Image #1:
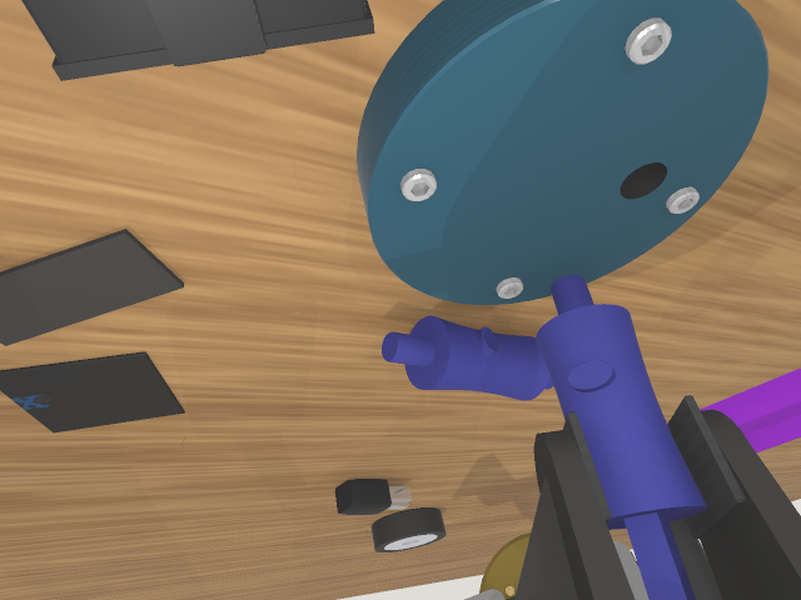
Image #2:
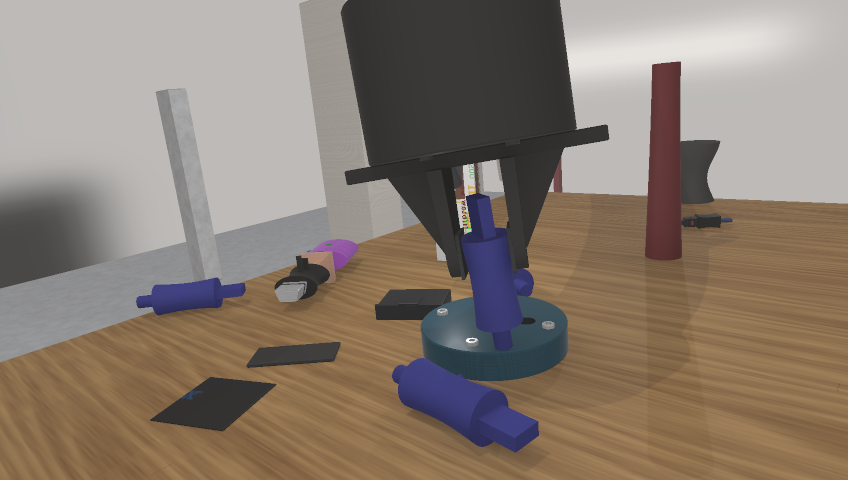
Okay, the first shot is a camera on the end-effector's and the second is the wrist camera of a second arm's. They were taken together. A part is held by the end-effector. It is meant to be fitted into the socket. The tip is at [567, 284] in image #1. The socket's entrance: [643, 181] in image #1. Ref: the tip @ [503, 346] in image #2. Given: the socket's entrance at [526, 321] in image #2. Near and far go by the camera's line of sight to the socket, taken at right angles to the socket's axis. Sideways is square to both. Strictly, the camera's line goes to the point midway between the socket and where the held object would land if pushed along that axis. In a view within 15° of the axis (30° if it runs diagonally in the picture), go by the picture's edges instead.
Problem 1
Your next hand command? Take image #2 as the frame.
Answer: Swing the part's back end 6 degrees right, pivoting on its tip. Shift the part 10.7 mm right and 28.2 mm away from the camera. Then push it straight in.
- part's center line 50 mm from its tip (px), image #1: [644, 513]
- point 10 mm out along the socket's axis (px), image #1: [669, 219]
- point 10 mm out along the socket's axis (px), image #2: [525, 301]
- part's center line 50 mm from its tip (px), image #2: [484, 237]
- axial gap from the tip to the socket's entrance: 0.5 mm
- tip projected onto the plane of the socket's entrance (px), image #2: [503, 347]
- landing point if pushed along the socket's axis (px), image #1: [566, 282]

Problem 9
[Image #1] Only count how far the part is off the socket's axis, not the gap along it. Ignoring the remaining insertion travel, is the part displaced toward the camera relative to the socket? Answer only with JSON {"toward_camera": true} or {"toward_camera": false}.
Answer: {"toward_camera": false}
